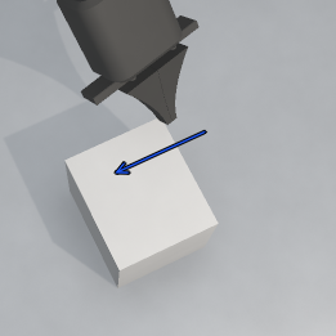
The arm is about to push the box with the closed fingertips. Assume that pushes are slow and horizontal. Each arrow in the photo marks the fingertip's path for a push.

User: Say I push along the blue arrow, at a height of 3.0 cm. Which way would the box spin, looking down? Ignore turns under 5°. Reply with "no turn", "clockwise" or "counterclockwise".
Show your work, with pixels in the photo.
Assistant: The push goes from [204, 131] to [116, 172].
In the photo, it goes mostly left.
The center of mass is at [138, 206].
The push's line passes above the center of mass.
Pushing left, above the center of mass, turns it counterclockwise.
Answer: counterclockwise
